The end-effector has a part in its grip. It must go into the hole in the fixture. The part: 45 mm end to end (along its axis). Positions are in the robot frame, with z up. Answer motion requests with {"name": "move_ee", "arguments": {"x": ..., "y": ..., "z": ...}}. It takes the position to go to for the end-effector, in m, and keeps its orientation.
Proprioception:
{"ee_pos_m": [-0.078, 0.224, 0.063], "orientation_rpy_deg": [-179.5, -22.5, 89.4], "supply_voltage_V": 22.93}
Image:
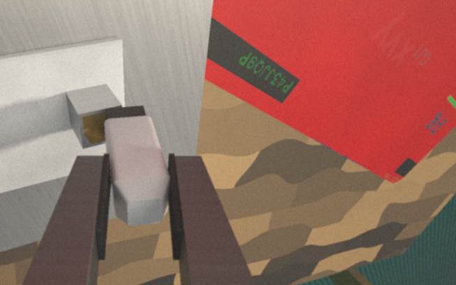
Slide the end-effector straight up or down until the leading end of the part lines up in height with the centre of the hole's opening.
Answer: {"name": "move_ee", "arguments": {"x": -0.078, "y": 0.224, "z": 0.060}}
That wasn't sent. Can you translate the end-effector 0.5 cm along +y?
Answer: {"name": "move_ee", "arguments": {"x": -0.078, "y": 0.229, "z": 0.063}}
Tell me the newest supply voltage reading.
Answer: 22.93 V
